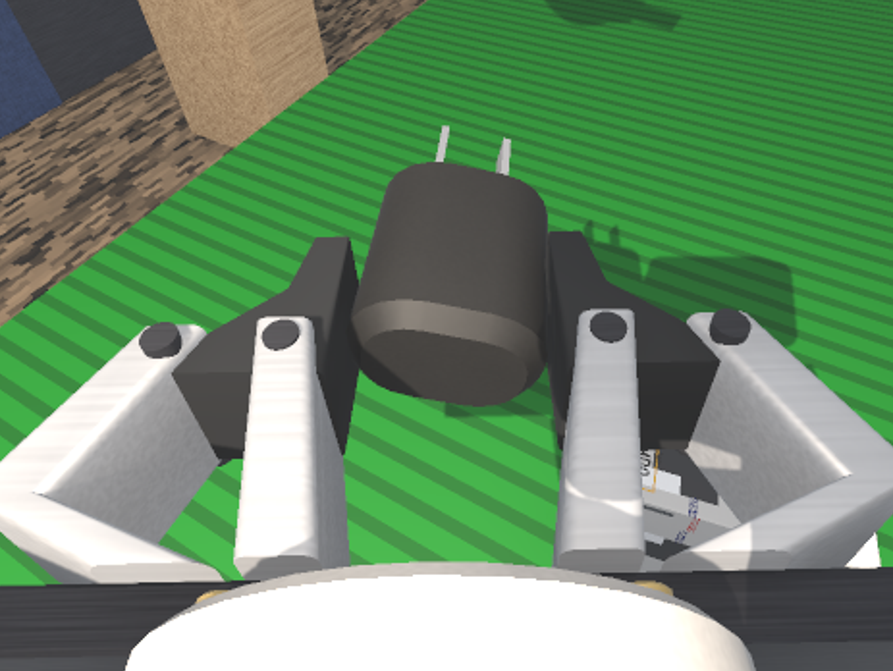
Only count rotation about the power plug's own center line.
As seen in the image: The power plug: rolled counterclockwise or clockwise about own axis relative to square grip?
clockwise
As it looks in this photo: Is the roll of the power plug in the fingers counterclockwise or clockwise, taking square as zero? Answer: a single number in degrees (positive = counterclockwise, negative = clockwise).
-12
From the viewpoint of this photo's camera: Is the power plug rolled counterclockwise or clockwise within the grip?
clockwise
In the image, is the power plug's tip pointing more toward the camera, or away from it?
away
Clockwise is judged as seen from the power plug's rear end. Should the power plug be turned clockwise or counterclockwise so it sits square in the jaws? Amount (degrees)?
12 degrees counterclockwise
